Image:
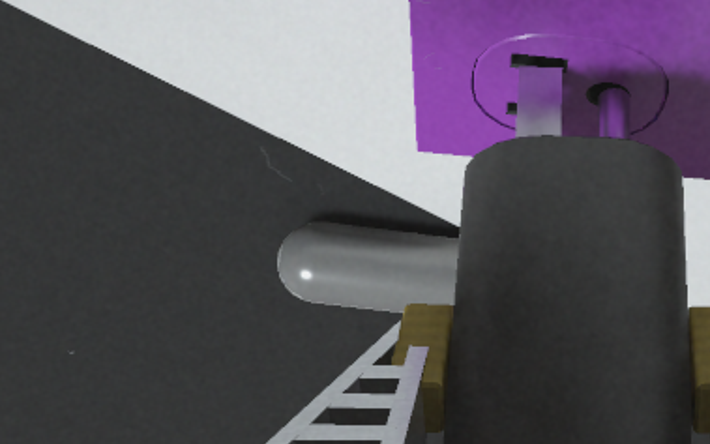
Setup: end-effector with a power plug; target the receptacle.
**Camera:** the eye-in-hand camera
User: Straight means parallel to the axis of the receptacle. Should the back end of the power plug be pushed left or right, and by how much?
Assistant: Left, 2°

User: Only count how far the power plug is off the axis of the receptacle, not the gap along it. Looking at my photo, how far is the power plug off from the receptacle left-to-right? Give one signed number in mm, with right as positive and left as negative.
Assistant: +0.9 mm

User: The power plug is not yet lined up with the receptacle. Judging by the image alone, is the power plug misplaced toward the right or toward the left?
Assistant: Toward the right

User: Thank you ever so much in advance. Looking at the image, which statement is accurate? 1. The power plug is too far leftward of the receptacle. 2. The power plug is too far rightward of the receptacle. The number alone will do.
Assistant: 2

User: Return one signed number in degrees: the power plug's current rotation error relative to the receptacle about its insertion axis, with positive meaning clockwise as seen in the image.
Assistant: -5

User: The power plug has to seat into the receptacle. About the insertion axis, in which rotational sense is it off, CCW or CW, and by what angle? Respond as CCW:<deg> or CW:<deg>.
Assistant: CCW:5
